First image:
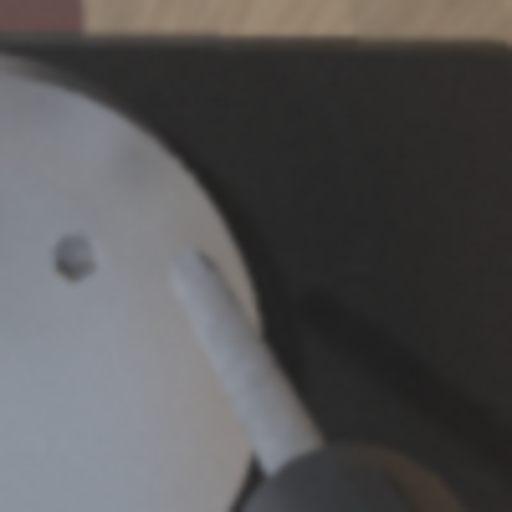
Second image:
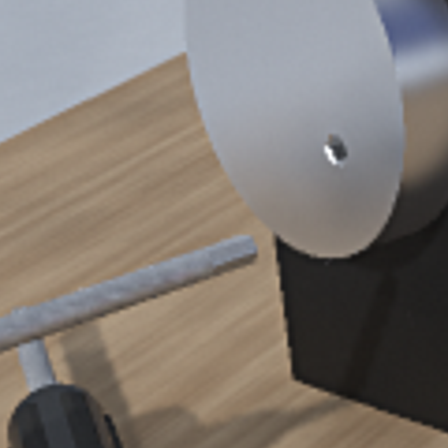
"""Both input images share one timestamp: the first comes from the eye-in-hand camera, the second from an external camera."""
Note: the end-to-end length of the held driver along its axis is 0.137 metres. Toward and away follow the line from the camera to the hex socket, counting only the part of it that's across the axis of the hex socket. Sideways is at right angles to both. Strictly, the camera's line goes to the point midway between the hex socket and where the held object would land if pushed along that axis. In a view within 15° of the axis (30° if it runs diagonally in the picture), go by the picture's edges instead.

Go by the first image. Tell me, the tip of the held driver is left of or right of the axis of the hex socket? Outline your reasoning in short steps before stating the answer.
Tip at [192, 271], hex socket at [76, 258]
Gap along the axis ≈ 25.3 mm
Pushed straight in, it lands at [159, 212]
Its miss has a component of 95.6 px right
Scale that way ≈ 7.69 px/mm
Offset = 95.6 / 7.69 = 12.4 mm
Answer: right
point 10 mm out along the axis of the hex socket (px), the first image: [84, 282]
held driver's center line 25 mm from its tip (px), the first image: [233, 345]
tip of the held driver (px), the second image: [250, 247]
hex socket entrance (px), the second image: [336, 150]
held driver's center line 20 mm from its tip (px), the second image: [156, 280]
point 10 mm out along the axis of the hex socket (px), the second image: [293, 164]
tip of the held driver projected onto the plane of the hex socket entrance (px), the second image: [362, 208]
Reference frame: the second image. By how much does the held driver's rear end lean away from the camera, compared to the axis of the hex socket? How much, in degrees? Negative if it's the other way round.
0
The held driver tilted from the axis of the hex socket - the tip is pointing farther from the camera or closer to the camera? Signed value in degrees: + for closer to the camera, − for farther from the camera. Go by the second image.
0
